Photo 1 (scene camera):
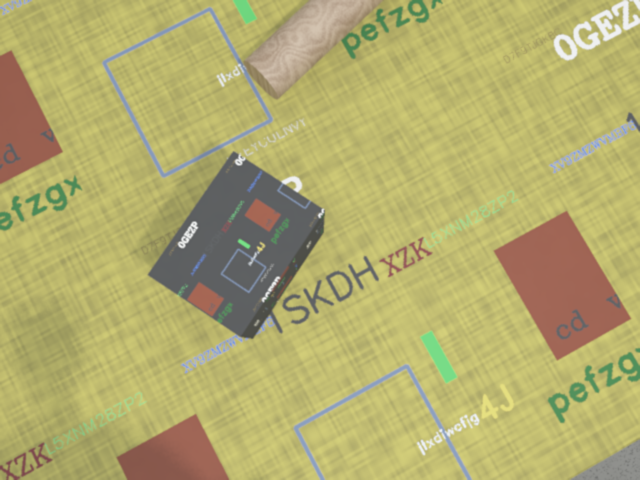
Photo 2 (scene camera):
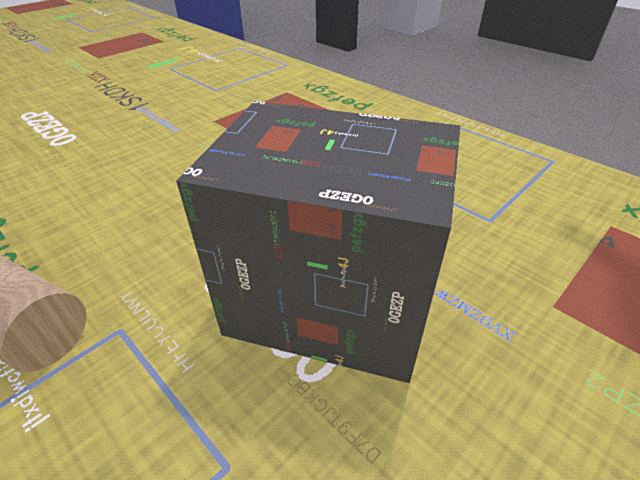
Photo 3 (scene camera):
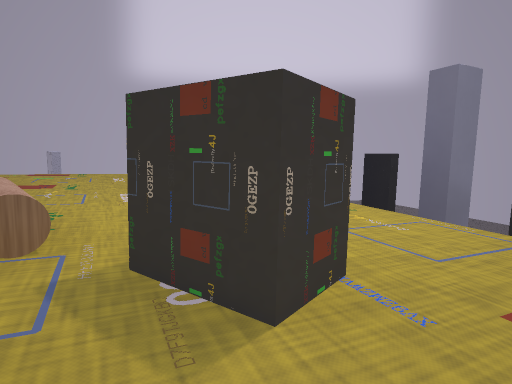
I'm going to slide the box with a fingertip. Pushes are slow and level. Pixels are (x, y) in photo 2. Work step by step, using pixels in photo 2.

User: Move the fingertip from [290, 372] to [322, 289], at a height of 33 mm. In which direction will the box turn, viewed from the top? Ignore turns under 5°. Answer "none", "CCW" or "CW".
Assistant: Center of mass: [330, 239]
Looking along the push, its line passes 1 mm right of the center of mass.
That leaves almost no lever to turn it.
Answer: none
